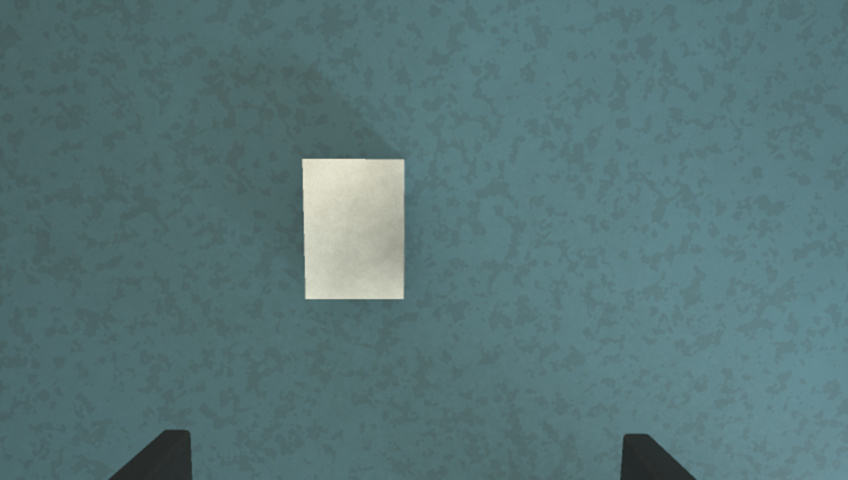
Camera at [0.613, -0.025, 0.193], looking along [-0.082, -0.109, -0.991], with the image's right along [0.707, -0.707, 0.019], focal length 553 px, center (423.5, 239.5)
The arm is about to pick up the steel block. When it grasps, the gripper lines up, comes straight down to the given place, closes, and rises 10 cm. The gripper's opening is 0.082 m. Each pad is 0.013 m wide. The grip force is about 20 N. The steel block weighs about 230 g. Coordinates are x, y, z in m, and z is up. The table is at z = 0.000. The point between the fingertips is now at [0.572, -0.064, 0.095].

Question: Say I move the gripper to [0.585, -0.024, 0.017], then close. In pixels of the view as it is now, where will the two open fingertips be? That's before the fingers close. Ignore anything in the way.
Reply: [222, 223] and [479, 228]

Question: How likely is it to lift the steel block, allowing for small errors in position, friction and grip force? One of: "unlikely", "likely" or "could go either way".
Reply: likely

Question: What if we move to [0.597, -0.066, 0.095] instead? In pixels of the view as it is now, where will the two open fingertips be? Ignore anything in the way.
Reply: [294, 378] and [729, 383]

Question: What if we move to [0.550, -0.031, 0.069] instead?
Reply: [68, 373] and [421, 377]

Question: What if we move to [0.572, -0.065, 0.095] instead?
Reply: [195, 466] and [624, 469]

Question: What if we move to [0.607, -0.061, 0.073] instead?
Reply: [324, 295] and [690, 301]
